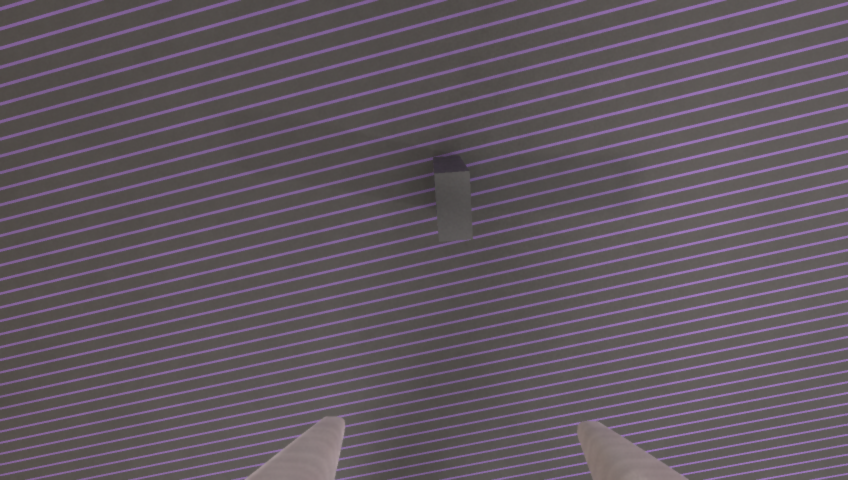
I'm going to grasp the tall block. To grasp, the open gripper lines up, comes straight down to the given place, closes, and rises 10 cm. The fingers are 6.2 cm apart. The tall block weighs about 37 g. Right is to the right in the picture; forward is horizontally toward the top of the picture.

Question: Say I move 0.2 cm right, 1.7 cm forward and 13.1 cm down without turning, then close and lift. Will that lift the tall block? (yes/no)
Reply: yes

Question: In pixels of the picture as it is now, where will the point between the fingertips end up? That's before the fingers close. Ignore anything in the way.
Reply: (447, 233)

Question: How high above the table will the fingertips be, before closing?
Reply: 5.1 cm

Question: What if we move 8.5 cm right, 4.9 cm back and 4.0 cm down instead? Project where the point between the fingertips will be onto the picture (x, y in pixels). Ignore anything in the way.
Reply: (671, 462)

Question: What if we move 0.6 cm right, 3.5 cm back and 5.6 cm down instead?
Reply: (463, 403)

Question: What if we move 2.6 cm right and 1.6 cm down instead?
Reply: (542, 389)

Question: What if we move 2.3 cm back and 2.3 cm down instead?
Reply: (454, 437)

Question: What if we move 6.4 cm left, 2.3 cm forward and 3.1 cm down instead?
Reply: (255, 298)

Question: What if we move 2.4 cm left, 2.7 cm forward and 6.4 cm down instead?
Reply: (390, 253)
